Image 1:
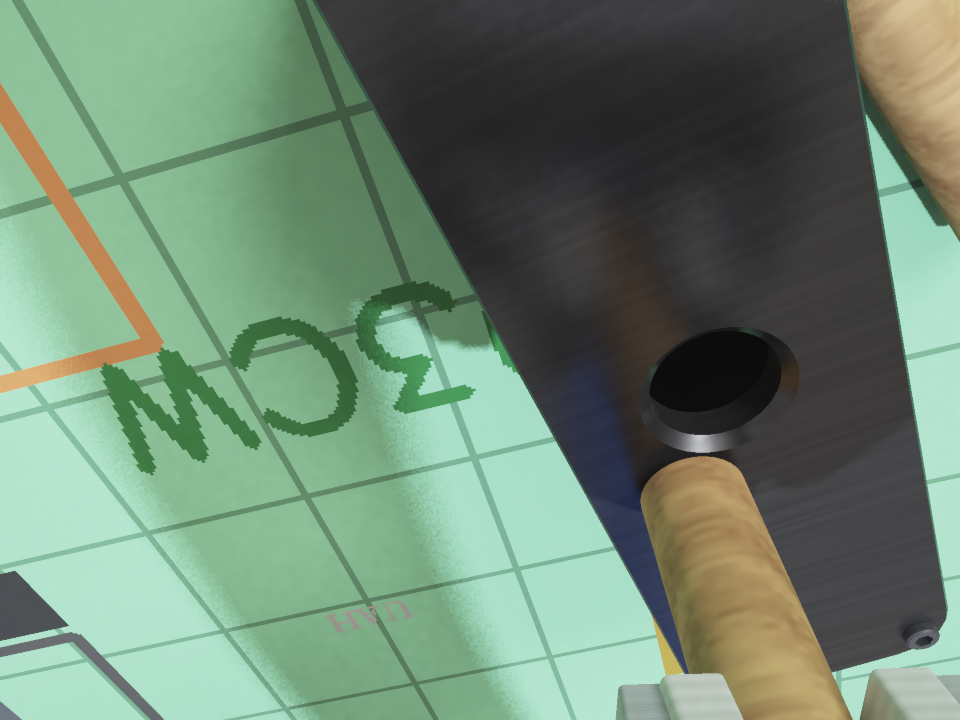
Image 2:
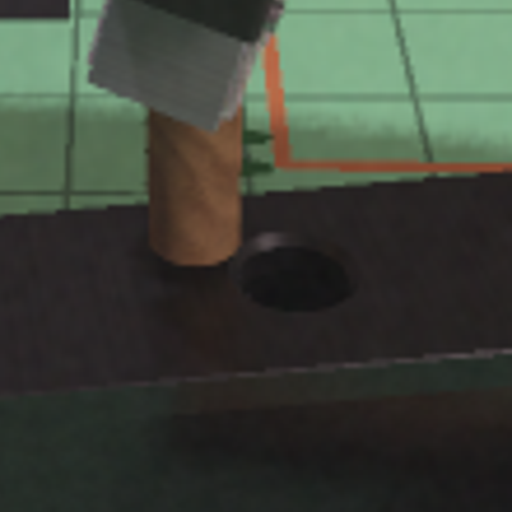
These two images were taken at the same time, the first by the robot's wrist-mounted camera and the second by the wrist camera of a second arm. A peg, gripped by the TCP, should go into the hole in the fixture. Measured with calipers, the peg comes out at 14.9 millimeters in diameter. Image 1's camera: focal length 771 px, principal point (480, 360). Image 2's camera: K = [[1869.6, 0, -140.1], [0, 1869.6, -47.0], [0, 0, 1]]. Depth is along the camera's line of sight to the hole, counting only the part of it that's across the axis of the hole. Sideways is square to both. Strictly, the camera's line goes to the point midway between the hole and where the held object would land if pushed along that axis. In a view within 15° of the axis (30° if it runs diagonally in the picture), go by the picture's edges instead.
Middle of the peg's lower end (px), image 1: (691, 490)
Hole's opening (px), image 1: (718, 393)
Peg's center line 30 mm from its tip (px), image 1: (762, 684)
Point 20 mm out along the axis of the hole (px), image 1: (771, 505)
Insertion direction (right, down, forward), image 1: [-0.04, -0.58, 0.81]
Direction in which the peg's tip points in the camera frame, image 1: [-0.04, -0.58, 0.81]
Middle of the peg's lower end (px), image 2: (193, 242)
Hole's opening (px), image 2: (293, 270)
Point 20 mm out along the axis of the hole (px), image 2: (297, 168)
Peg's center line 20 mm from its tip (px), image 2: (194, 141)
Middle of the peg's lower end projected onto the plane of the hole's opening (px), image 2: (193, 248)
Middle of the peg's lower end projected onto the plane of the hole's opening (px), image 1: (688, 484)
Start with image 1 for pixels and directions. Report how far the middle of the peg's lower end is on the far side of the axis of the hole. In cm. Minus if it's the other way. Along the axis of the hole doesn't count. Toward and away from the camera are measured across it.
1.5
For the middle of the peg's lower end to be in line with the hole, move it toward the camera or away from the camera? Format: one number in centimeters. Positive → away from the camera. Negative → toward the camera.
-1.5
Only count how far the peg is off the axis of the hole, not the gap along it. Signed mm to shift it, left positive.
-8 mm
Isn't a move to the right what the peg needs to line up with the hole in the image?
Yes
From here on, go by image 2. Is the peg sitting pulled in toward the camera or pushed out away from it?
Pushed out away from the camera, 5 mm.
